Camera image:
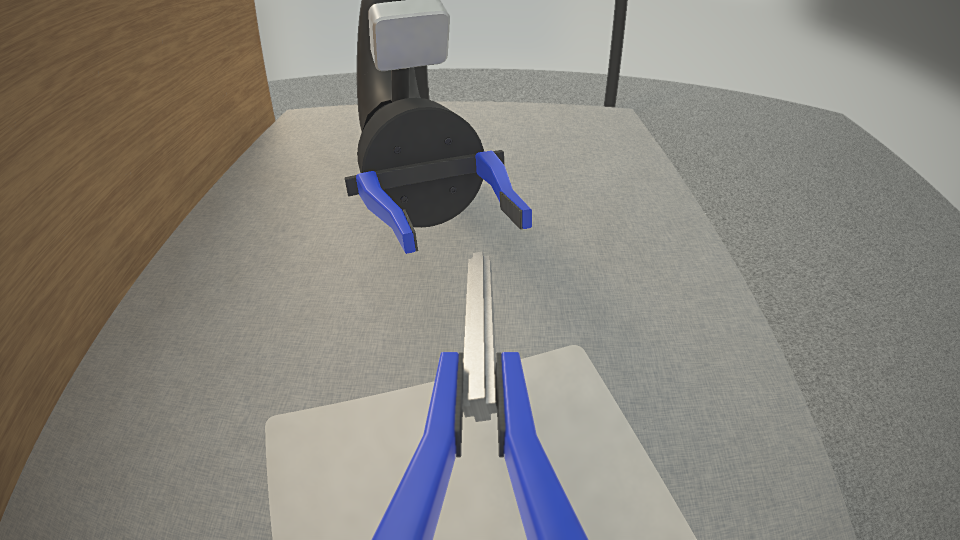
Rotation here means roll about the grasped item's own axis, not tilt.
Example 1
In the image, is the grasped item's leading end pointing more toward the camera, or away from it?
Away
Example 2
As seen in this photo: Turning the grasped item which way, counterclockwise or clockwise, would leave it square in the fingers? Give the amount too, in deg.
Clockwise, 12 degrees
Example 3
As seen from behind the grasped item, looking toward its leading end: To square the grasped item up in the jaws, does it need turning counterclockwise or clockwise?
Clockwise
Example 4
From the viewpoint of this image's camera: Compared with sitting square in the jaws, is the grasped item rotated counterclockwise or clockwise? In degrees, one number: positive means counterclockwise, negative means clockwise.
12
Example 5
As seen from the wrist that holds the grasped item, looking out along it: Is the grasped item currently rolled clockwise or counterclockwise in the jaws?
Counterclockwise
